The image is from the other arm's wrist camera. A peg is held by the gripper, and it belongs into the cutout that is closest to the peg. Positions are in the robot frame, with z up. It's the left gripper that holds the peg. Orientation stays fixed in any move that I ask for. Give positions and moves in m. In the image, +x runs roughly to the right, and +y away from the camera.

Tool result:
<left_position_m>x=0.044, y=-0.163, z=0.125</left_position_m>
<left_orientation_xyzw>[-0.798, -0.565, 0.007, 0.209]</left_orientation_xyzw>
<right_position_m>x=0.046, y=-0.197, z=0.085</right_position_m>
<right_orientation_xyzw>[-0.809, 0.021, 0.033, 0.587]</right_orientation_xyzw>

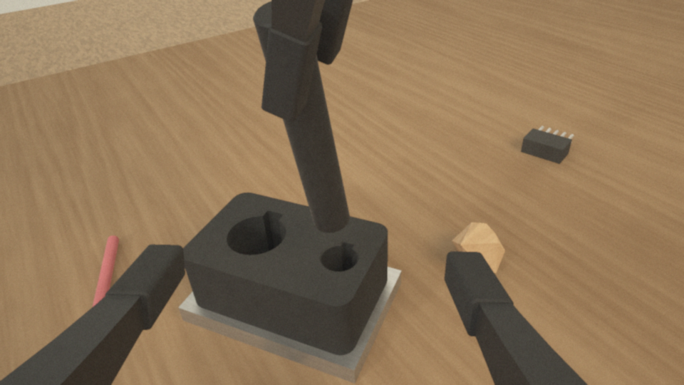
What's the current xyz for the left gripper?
x=0.044, y=-0.163, z=0.125
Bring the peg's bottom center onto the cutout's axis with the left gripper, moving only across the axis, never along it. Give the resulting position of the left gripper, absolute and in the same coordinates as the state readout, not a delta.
x=0.046, y=-0.159, z=0.125
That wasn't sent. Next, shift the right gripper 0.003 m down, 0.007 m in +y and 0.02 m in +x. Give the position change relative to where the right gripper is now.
x=0.020, y=0.007, z=-0.003
